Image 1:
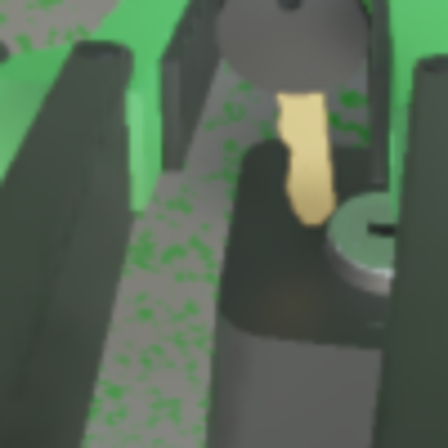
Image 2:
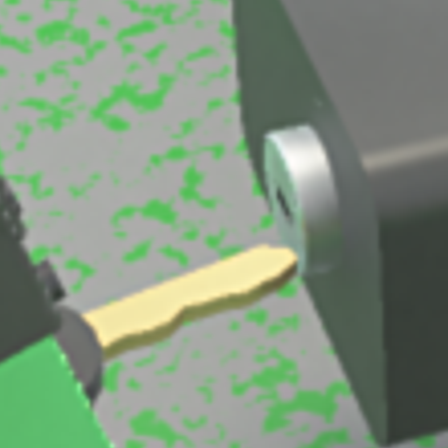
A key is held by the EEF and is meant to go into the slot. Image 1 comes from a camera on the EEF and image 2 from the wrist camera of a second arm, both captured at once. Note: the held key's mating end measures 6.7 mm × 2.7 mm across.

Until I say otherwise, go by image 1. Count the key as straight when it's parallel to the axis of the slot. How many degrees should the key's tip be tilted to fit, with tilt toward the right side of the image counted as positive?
-10°
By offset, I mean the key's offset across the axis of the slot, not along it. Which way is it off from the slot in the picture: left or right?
Left
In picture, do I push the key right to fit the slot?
Yes
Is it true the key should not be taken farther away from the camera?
No
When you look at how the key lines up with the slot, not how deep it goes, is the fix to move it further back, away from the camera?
Yes
